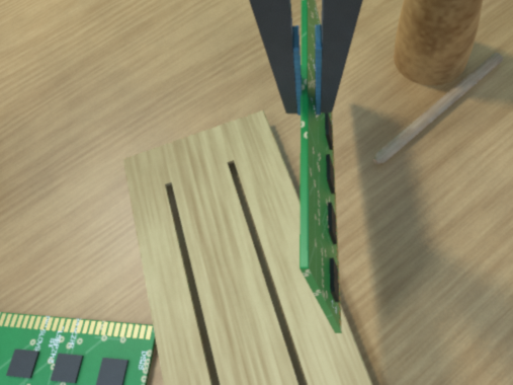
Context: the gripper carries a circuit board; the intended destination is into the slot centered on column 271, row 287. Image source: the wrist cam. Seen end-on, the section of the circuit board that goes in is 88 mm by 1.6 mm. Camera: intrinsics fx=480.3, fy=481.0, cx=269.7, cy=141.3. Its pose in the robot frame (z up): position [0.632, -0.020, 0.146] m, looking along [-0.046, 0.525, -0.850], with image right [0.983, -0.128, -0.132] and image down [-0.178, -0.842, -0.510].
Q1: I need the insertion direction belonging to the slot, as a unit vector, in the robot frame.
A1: [0.00, 0.00, -1.00]
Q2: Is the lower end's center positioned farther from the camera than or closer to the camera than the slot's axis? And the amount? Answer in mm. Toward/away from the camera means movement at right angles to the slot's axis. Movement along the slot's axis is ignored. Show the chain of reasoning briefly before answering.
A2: Lower end at (332, 175), slot at (271, 287)
Gap along the axis ≈ 12.2 mm
Pushed straight in, it lands at (333, 193)
Its miss has a component of 79.2 px farther from the camera
Scale that way ≈ 3.21 px/mm
Offset = 79.2 / 3.21 = 24.7 mm
Answer: Farther, 24.7 mm
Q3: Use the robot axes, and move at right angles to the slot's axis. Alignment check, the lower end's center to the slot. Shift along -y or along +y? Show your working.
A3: Move right ≈ -23.9 mm, along [1.00, 0.04, 0.00]
Move farther from the camera ≈ -24.7 mm, along [-0.04, 1.00, 0.00]
y: -23.9 × 0.04 + -24.7 × 1.0 = -25.7 mm
Answer: -y
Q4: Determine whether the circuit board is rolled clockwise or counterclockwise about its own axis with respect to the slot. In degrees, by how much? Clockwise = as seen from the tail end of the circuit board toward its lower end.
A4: Clockwise, 20 degrees
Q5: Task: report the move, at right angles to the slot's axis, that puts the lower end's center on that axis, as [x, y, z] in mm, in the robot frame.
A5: [-23.0, -25.6, 0.0]
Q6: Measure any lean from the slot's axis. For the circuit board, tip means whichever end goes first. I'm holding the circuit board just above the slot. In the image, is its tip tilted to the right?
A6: Yes
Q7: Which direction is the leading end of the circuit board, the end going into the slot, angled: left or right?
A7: right
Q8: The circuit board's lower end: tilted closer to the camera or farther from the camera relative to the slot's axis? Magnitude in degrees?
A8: Closer, 7 degrees
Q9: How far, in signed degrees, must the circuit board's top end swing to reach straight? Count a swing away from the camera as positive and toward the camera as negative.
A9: -7°
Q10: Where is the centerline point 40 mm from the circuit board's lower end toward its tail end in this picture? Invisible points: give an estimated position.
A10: (305, 83)
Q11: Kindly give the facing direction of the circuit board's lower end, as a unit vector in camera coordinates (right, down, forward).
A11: [0.25, 0.58, 0.78]
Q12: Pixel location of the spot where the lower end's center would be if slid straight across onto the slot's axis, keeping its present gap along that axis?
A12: (265, 275)
